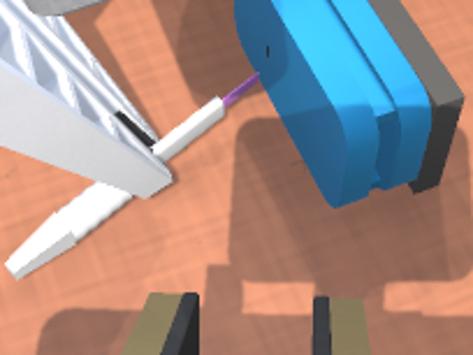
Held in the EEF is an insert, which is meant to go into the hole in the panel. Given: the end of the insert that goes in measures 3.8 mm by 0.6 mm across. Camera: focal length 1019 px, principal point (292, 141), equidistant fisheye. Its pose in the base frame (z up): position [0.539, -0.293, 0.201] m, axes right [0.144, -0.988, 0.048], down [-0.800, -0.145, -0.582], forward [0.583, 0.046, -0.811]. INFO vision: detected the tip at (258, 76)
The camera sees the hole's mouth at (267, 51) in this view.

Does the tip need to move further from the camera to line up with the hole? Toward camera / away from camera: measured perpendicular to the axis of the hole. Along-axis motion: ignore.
no

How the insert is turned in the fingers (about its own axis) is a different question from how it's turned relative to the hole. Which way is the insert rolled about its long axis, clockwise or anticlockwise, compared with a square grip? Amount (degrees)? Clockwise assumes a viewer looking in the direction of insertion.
Hard to tell from this view: somewhere between 26° clockwise and 44° anticlockwise. I'd look again from closer, or from another side.

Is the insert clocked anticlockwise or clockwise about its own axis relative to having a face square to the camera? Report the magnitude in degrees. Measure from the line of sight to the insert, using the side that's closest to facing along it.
Can't tell exactly from this view: probably between 10° clockwise and 59° anticlockwise. A closer look or another angle would help.

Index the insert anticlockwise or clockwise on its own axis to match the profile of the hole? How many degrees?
Hard to tell from this view: probably between 36° clockwise and 34° anticlockwise. I'd look again from closer, or from another side.

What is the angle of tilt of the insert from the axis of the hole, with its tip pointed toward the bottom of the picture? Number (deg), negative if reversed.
-18

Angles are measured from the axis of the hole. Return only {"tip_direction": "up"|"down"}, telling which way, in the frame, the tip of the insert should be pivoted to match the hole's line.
{"tip_direction": "down"}

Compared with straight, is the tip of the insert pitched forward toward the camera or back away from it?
The tip is pitched back away from the camera.

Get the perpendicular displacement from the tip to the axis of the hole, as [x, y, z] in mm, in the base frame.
[1.4, 0.9, 6.2]

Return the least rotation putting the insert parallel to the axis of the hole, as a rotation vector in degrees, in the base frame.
[2, 1, -21]
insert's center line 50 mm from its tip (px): (99, 201)
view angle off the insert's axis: 65°
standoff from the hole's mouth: 3.1 mm
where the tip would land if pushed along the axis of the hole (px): (269, 73)
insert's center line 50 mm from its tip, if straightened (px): (60, 140)
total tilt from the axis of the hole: 21°
